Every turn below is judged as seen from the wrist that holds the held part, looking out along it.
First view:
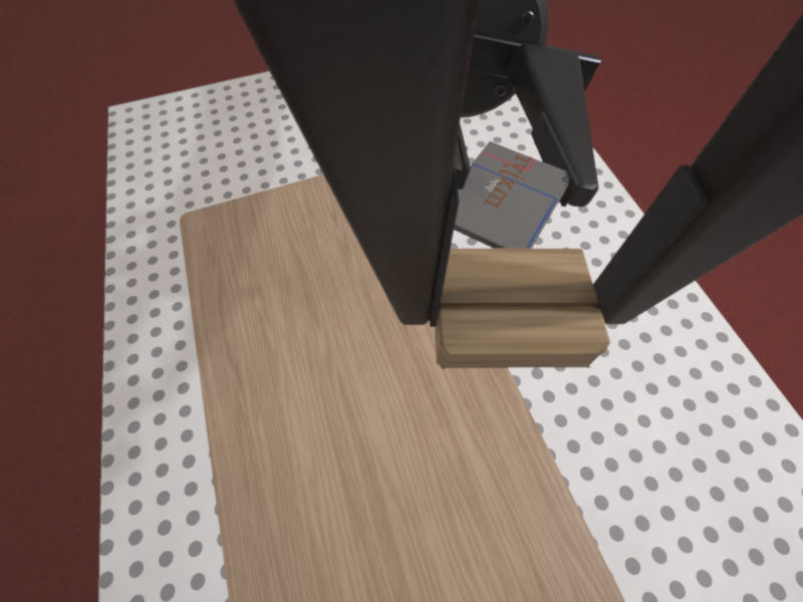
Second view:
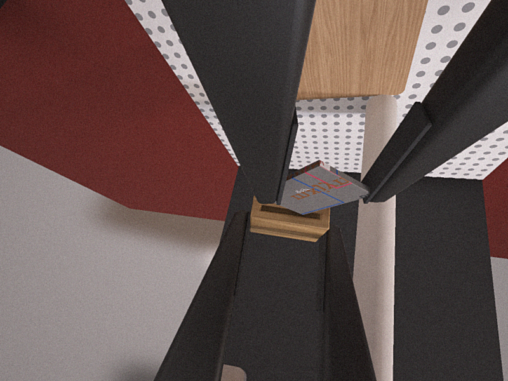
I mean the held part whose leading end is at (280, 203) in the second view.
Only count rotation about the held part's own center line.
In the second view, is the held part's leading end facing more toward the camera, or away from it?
away

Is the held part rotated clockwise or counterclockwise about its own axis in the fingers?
clockwise

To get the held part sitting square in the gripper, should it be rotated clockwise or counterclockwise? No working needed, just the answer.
counterclockwise
